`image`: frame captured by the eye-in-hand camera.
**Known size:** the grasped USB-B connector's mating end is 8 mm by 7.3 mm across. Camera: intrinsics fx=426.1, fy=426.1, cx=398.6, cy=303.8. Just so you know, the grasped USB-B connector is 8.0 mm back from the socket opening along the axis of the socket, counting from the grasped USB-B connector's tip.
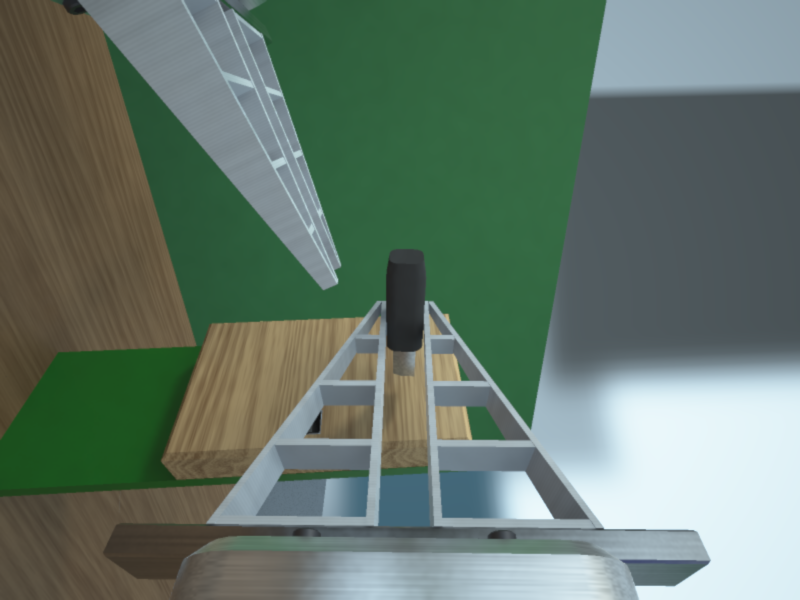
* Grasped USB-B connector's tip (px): (403, 368)
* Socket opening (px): (309, 422)
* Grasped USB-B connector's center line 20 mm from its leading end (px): (404, 323)
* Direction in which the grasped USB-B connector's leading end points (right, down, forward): [-0.01, 0.82, 0.57]
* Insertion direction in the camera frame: [0.00, 0.71, 0.70]
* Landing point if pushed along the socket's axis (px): (403, 381)
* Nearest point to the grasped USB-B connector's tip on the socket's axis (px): (305, 409)
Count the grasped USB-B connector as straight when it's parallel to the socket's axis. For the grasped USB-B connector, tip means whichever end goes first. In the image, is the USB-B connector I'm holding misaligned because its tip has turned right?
No
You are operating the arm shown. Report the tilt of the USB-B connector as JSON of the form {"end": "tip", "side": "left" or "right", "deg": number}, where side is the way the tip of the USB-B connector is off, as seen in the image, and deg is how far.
{"end": "tip", "side": "left", "deg": 3}
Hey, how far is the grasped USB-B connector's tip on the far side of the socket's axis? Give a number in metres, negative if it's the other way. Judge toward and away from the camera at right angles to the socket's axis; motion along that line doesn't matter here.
+0.0103
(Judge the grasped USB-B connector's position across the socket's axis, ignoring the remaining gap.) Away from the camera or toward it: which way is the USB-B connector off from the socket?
away
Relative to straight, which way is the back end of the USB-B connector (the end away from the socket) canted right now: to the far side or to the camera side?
Far side
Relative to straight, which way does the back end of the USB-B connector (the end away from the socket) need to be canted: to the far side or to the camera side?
Camera side
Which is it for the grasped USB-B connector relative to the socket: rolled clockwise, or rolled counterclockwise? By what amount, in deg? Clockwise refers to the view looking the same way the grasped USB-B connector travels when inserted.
4° clockwise
